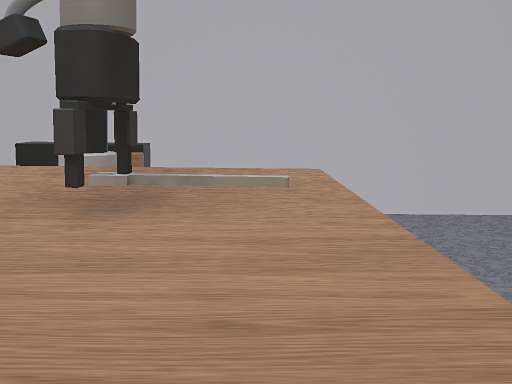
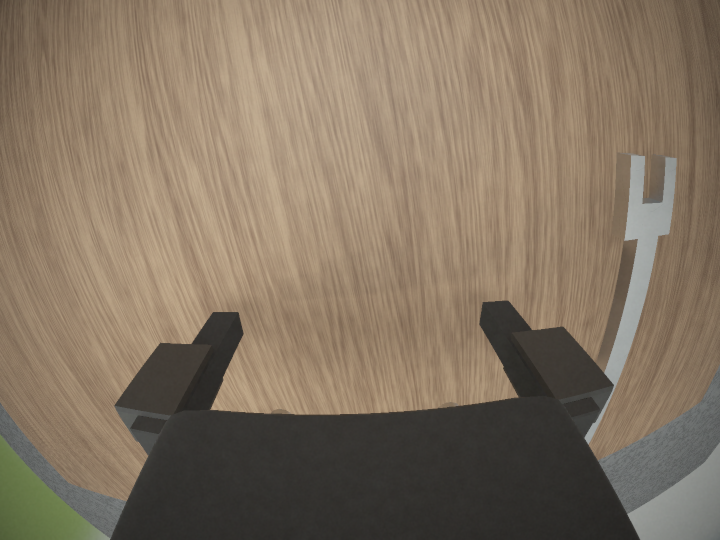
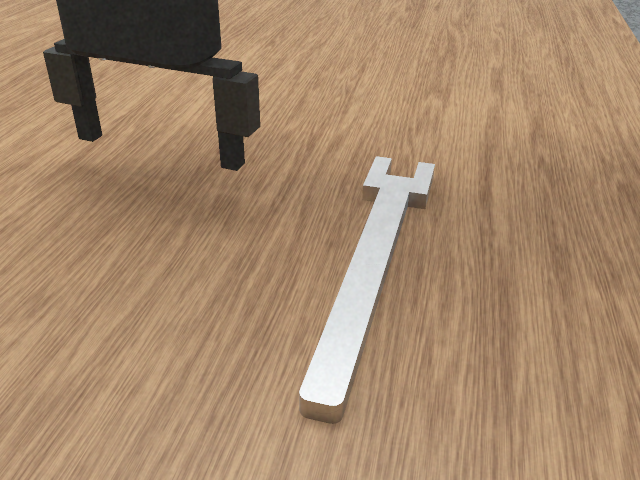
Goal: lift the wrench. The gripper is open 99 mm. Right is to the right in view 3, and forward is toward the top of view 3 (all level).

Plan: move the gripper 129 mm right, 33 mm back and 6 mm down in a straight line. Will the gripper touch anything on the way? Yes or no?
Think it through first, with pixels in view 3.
Path of the gripper's tip: (159, 151) to (354, 185)
Height above the table: 22 mm to 16 mm
Nothing is in the way.
Answer: No
